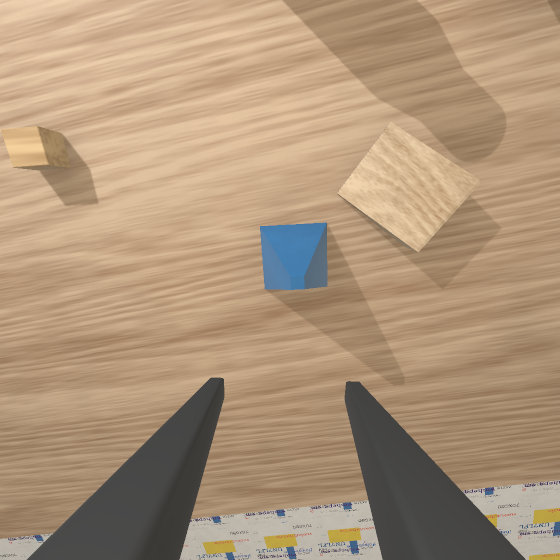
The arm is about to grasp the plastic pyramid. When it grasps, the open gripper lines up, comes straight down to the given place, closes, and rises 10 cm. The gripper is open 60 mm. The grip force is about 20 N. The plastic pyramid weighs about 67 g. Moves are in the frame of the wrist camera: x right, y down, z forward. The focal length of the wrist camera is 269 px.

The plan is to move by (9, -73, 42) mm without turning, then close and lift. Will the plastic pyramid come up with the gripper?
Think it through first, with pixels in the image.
Open fingertips: (250, 249) and (342, 251)
Their height above the table: 41 mm
Way in: clear.
The fingers overlap it by 20 mm from their tips.
Width at the pads: 25 mm
Once gripped, the pads press on it about 20° from head-on.
Weight: about 67 g
Center of mass: (295, 263), 10 mm horizontally from the middle of where it's gripped
The pads can hold that.
Answer: Yes
